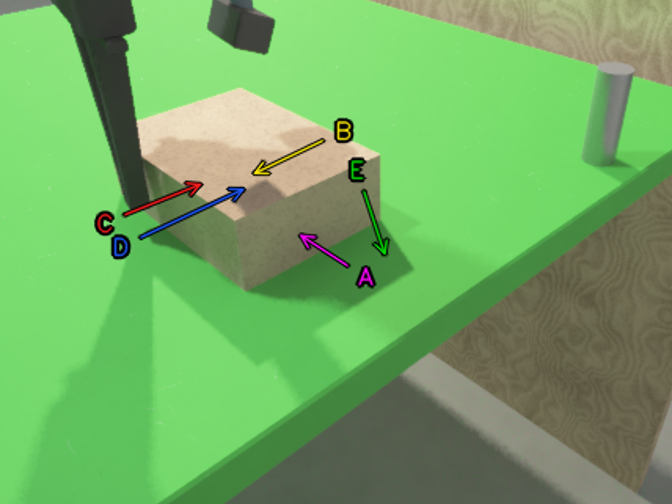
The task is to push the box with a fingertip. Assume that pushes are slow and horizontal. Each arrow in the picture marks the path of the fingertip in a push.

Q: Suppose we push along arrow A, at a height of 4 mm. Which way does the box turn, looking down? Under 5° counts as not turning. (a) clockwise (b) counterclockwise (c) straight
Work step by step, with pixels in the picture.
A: The push goes from (347, 265) to (301, 235).
In the picture, it goes mostly left.
The center of mass is at (242, 175). Projected to the push's height, it's at (246, 201).
The push's line passes through the center of mass.
Pushing left, through the center of mass, slides it with almost no turn.
Answer: c
